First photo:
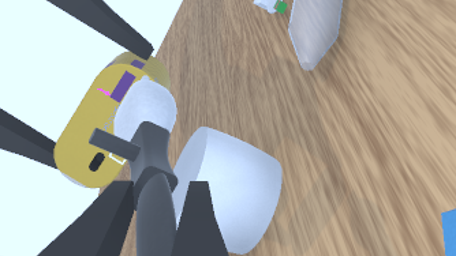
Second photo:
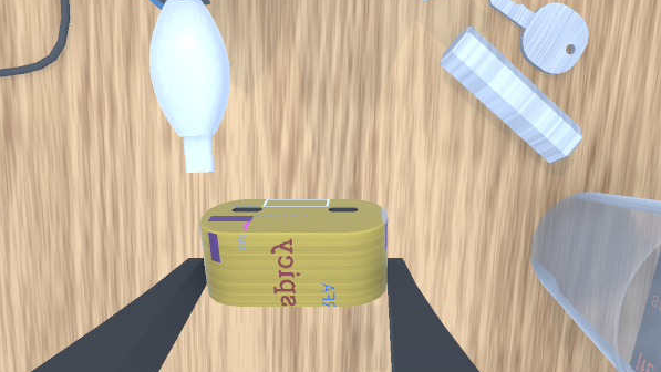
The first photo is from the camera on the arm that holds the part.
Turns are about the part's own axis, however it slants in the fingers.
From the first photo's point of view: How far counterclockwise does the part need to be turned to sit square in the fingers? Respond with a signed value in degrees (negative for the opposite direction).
31
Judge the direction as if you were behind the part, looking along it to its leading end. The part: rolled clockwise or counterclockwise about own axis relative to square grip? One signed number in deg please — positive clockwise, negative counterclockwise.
31
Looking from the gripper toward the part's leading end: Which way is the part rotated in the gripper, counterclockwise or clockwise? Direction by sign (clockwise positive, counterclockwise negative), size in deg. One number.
31
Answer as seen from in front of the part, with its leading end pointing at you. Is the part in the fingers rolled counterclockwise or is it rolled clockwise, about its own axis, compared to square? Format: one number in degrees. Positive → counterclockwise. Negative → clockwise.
31
